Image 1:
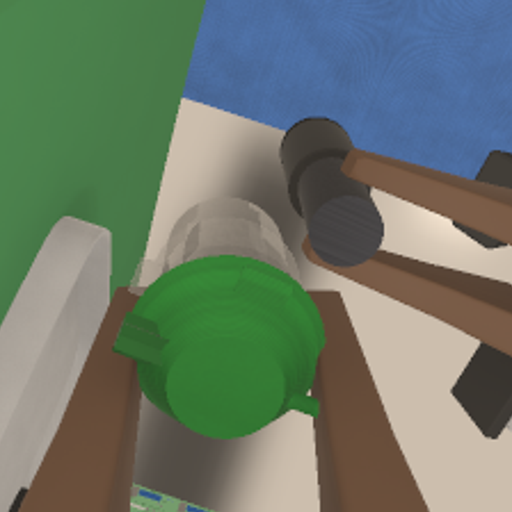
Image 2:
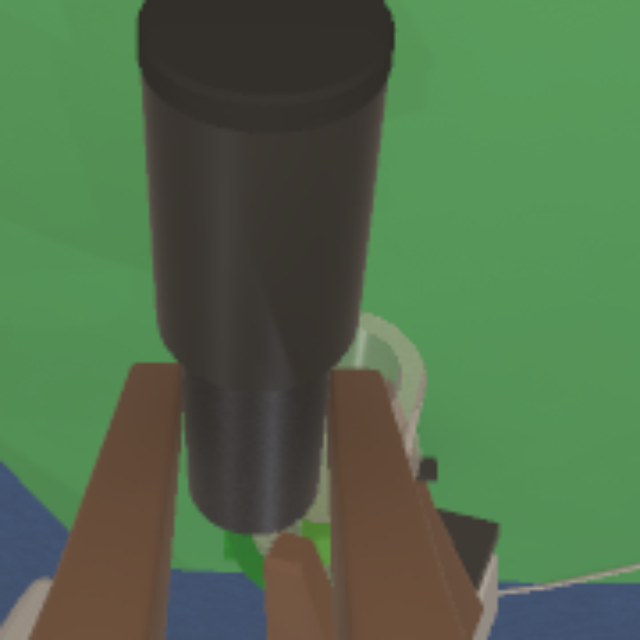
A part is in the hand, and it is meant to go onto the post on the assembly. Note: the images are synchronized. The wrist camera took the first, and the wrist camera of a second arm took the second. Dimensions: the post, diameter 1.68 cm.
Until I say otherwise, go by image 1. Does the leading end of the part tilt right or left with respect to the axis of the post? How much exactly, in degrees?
Left, 1°
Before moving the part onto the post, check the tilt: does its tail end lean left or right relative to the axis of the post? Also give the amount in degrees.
Right, 1°
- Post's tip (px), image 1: (346, 232)
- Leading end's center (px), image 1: (225, 252)
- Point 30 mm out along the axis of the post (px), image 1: (367, 288)
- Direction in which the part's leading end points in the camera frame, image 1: [-0.06, -0.38, 0.92]
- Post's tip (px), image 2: (253, 478)
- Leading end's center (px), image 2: (342, 370)
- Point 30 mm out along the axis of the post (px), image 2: (250, 587)
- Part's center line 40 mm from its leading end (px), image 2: (320, 515)
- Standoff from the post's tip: 7 mm
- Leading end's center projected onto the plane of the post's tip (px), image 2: (346, 338)
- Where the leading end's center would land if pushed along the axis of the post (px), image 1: (225, 239)
